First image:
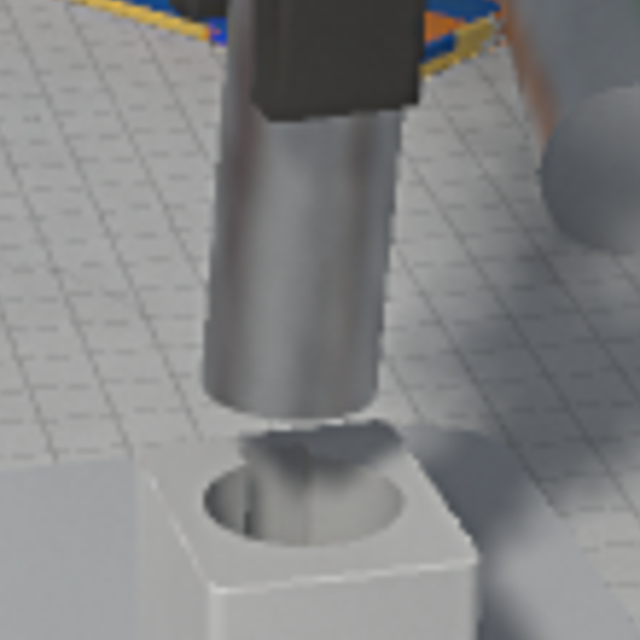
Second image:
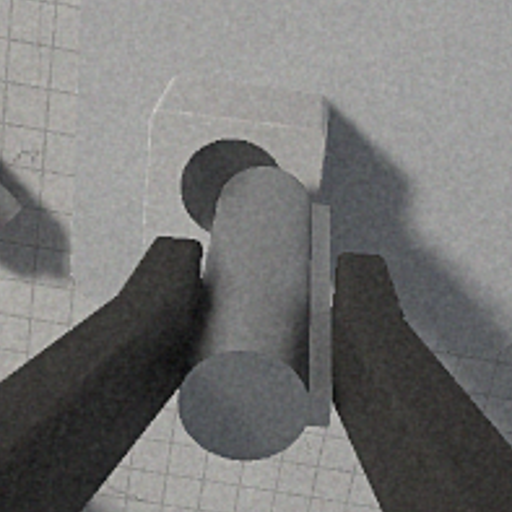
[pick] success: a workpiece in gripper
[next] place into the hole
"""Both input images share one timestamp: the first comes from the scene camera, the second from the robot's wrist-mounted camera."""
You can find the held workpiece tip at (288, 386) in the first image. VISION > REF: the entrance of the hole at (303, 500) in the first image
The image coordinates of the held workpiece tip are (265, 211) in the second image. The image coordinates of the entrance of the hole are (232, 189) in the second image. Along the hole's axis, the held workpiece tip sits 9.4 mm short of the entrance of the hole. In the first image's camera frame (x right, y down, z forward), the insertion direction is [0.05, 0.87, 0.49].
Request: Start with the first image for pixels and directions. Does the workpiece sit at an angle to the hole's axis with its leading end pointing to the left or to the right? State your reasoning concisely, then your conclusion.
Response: Leading end at (288, 386)
20 mm back along its center line: (304, 195)
If it were straight, that would be at (292, 197)
The difference has a component of 12.7 px to the right
At about 10.51 px/mm, that's 12.7 / 10.51 = 1.2 mm
Its back end leans asin(1.2 / 20) = 3° that way, so its leading end points to the left
Final answer: Left

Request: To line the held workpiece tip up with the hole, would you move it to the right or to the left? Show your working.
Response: Leading end at (288, 386), hole at (303, 500)
Gap along the axis ≈ 9.4 mm
Pushed straight in, it lands at (286, 471)
Its miss has a component of 17.3 px to the left
Scale that way ≈ 10.21 px/mm
Offset = 17.3 / 10.21 = 1.7 mm
Final answer: Right

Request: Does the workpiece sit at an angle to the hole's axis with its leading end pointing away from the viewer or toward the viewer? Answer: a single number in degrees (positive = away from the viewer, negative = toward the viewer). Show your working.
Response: Leading end at (288, 386)
20 mm back along its center line: (304, 195)
If it were straight, that would be at (292, 197)
The difference has a component of 3.1 px away from the viewer
At about 4.04 px/mm, that's 3.1 / 4.04 = 0.8 mm
Its back end leans asin(0.8 / 20) = 2° that way, so its leading end points toward the viewer
Final answer: -2

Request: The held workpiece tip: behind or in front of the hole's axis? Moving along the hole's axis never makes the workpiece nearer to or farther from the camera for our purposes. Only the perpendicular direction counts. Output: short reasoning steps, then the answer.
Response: The first image: leading end at (288, 386), hole at (303, 500)
The second image: leading end at (265, 211), hole at (232, 189)
Let g be the gap along the axis, d the offset away from the first image's camera, and s the offset to the right in the first image
s ≈ -1.7 mm
In the first image it looks 11.2 mm out along the axis: 0.89 g + 0.45 d = 11.2
In the second image it looks 6.5 mm across the axis (right is positive): 0.99 d - 0.13 s = 6.5
Solving: g = 9.4 mm, d = 6.3 mm
Final answer: Behind

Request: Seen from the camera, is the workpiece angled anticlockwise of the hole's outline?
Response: Yes
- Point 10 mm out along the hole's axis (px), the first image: (305, 408)
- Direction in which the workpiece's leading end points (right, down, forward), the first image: [-0.01, 0.88, 0.47]
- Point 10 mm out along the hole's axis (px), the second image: (228, 207)
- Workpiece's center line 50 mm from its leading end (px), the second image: (249, 354)
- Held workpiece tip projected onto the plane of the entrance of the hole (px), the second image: (267, 194)
